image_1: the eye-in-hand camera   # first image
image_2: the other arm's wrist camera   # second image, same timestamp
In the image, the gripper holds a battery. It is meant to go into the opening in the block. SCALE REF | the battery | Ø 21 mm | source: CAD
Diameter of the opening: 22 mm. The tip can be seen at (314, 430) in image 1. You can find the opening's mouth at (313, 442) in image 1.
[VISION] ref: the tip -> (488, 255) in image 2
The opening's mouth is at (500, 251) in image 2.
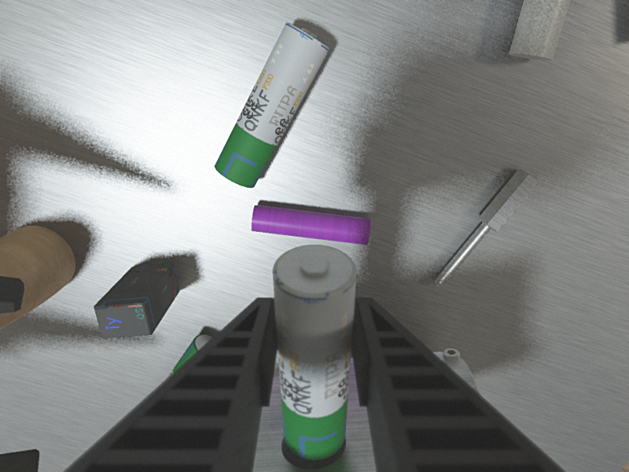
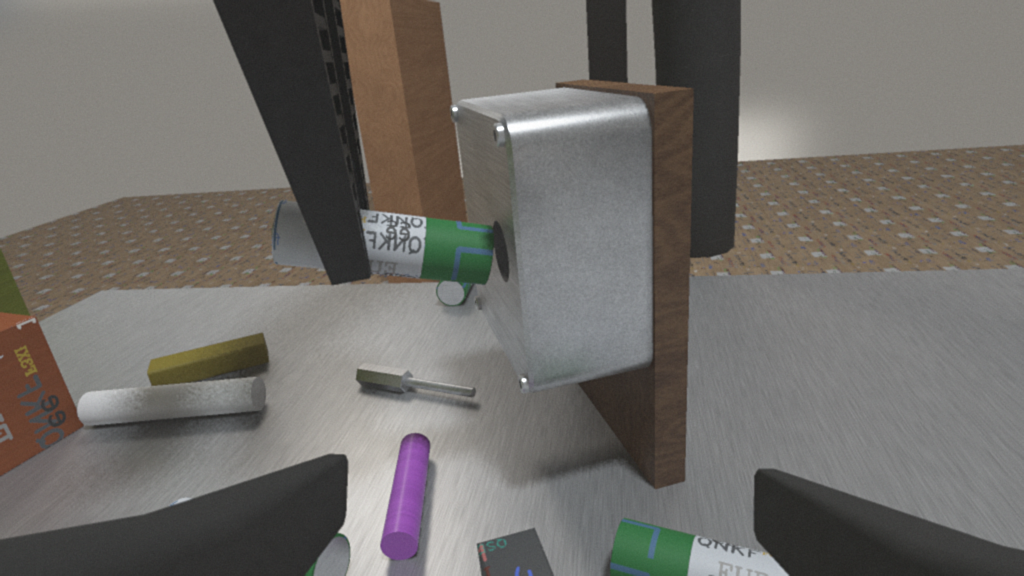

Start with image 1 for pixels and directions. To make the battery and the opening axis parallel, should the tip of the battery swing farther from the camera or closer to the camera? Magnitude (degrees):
16° closer
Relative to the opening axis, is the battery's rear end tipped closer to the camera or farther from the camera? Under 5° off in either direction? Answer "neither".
Closer
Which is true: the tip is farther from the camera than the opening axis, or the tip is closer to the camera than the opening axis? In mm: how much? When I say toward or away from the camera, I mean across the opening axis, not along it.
0.8 mm farther
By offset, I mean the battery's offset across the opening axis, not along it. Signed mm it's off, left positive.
-0.8 mm
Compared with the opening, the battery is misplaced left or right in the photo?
Right
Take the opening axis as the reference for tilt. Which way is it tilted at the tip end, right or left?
left
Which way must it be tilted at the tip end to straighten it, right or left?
right
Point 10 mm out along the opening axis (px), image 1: (310, 419)
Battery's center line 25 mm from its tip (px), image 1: (314, 383)
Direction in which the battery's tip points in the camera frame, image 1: [0.00, 0.82, 0.57]
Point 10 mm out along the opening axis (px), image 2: (473, 256)
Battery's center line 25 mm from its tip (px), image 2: (416, 247)
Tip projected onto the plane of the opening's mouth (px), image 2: (500, 253)
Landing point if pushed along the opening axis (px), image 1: (315, 440)
